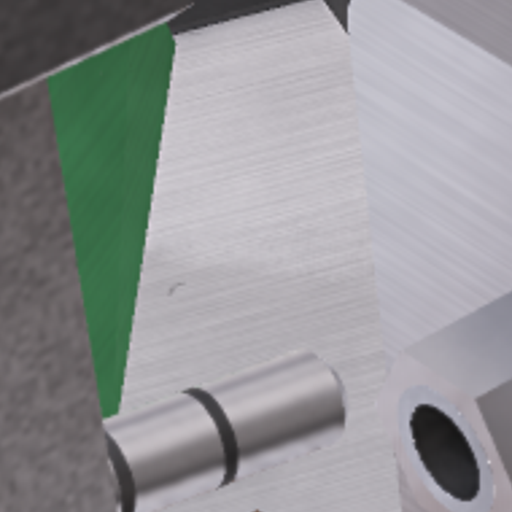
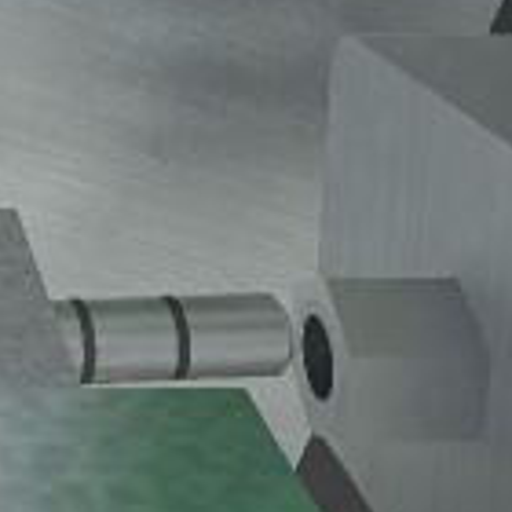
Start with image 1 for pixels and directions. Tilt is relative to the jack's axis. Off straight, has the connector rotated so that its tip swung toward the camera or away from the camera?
Away from the camera
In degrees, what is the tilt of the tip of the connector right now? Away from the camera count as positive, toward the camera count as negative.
+3.8°
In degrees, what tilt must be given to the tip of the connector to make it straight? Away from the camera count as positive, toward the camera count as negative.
-3.8°
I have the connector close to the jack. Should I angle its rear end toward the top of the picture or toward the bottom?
Bottom
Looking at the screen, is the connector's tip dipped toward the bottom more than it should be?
Yes
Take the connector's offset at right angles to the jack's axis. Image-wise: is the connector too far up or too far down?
Too far up
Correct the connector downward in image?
Yes
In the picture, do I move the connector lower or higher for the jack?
Move it lower in the picture.
